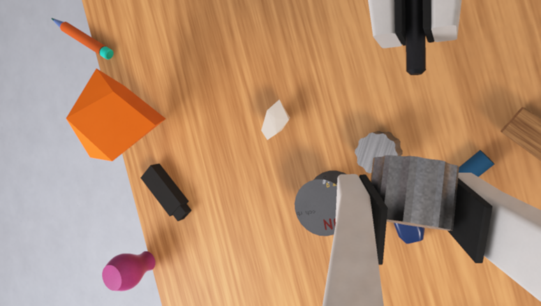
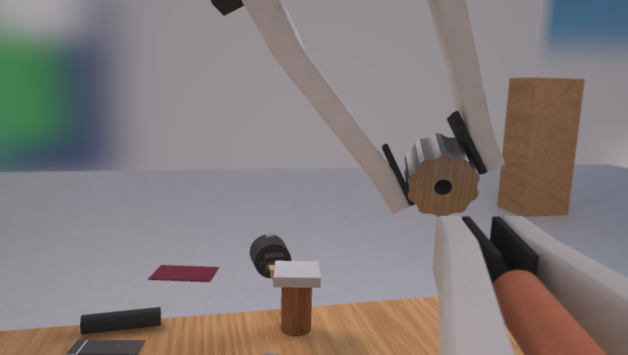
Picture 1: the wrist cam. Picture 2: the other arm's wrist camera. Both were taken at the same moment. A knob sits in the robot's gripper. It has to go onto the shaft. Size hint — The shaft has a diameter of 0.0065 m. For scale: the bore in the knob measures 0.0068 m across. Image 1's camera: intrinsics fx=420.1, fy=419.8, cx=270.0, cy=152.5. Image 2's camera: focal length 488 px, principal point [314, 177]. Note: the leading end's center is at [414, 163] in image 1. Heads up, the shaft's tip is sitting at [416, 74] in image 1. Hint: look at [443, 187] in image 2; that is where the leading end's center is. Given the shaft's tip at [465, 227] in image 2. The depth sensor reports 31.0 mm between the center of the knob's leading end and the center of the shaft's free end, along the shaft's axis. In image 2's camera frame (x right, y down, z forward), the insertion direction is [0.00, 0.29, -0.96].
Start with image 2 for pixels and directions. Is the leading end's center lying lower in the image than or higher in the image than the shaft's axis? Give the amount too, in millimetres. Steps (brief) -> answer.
Leading end at [443, 187], shaft at [465, 227]
Gap along the axis ≈ 31.0 mm
Pushed straight on, it lands at [467, 216]
Its miss has a component of 11.3 px up in the image
Scale that way ≈ 2.88 px/mm
Offset = 11.3 / 2.88 = 3.9 mm
Answer: higher, 3.9 mm
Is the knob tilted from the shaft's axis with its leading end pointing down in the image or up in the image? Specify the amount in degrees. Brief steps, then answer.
Leading end at [443, 187]
20 mm back along its center line: [436, 164]
If it were straight, that would be at [431, 172]
The difference has a component of 9.0 px up in the image
At about 2.28 px/mm, that's 9.0 / 2.28 = 3.9 mm
Its tail end leans asin(3.9 / 20) = 11° that way, so its leading end points down in the image
Answer: down, 11 degrees
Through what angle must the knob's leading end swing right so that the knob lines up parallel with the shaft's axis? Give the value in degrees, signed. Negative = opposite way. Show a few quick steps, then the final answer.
Leading end at [443, 187]
20 mm back along its center line: [436, 164]
If it were straight, that would be at [431, 172]
The difference has a component of 4.7 px right
At about 2.37 px/mm, that's 4.7 / 2.37 = 2.0 mm
Its tail end leans asin(2.0 / 20) = 6° that way, so its leading end points left
Answer: 6
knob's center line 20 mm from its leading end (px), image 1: [408, 222]
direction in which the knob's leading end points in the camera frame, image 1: [0.16, -0.98, 0.15]
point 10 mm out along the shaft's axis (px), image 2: [456, 216]
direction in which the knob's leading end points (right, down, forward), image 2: [-0.10, 0.47, -0.88]
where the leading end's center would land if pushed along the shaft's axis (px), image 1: [413, 72]
